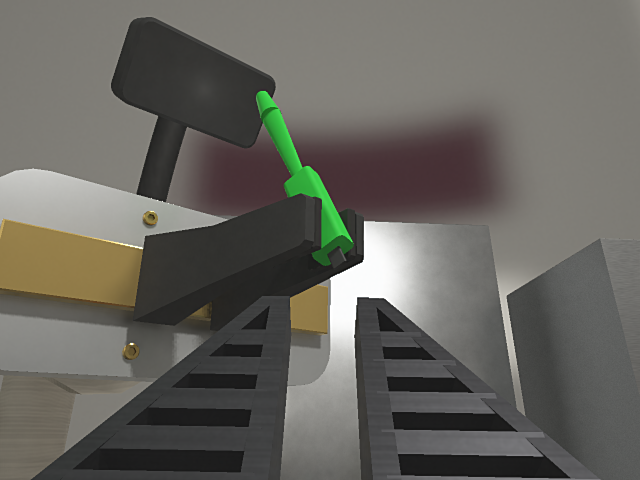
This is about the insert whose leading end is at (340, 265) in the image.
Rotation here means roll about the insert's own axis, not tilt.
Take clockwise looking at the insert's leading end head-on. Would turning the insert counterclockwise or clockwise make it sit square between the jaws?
Counterclockwise
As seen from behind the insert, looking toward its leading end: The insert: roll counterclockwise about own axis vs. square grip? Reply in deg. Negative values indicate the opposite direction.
19
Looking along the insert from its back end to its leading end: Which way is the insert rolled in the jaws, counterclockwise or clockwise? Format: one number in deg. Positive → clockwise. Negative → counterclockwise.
-19
